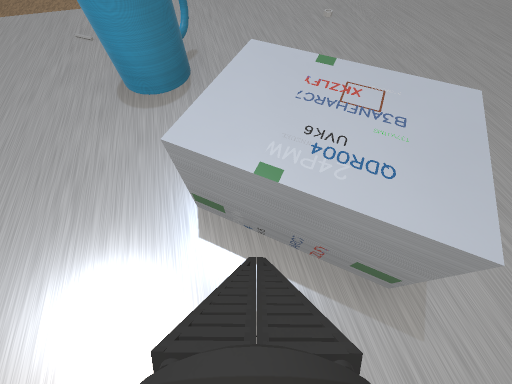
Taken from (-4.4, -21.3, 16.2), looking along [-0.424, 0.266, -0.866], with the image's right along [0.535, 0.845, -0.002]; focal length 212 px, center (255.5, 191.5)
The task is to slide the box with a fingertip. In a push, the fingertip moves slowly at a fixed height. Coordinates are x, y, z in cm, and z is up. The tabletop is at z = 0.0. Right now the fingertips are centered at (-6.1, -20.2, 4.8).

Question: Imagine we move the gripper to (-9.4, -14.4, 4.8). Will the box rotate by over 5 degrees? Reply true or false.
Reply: false

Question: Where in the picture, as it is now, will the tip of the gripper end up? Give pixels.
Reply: (304, 174)

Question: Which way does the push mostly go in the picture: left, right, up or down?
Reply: up

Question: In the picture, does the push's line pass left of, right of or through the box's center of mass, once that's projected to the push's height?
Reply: Through it
